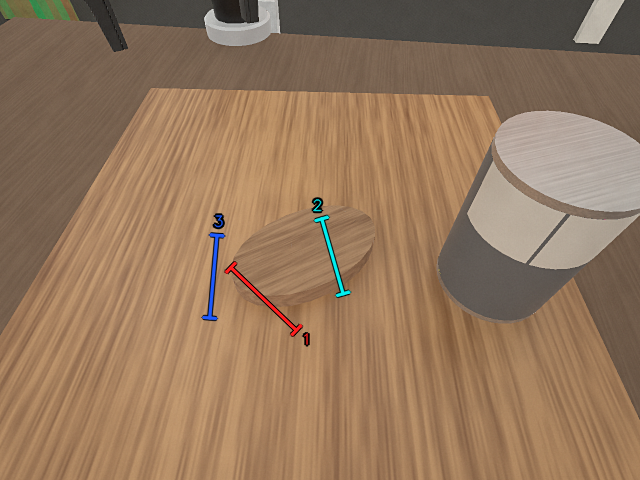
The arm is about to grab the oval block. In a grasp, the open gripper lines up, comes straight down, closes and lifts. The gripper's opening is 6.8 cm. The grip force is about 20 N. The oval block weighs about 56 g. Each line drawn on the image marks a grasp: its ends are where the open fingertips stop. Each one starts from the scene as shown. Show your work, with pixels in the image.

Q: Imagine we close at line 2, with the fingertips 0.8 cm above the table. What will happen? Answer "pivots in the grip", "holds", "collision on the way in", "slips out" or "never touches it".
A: Open fingertips: (321, 218) and (343, 293)
Way in: a finger hits the oval block at (327, 211).
Answer: collision on the way in

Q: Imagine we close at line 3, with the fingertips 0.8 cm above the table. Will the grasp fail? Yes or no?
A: Open fingertips: (217, 235) and (209, 317)
Way in: clear.
Between the pads: nothing. They close 0.9 cm to the side of it.
Answer: Yes
